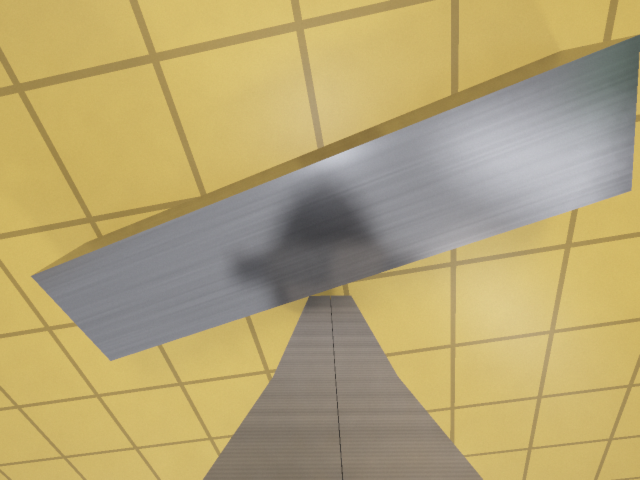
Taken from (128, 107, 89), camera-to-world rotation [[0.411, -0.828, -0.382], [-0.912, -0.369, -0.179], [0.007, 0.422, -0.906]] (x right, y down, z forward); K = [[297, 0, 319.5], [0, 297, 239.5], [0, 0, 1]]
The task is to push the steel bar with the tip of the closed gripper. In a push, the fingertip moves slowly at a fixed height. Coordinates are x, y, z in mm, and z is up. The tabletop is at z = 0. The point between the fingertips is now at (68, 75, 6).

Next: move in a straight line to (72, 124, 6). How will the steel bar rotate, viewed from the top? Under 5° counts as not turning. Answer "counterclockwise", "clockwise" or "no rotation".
clockwise
